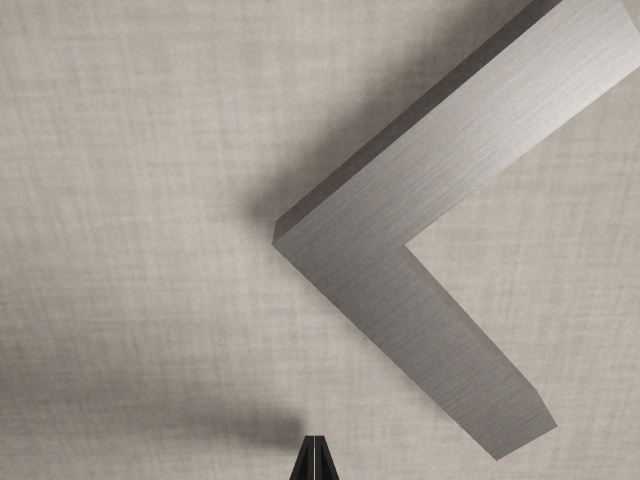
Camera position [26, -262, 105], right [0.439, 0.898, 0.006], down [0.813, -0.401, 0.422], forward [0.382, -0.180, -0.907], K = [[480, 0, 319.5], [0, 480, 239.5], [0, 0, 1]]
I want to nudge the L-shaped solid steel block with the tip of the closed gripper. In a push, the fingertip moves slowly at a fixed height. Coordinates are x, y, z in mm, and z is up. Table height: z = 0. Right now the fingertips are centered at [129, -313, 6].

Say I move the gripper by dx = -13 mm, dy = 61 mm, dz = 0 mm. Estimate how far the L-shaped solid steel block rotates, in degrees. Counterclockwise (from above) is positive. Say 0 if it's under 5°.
27
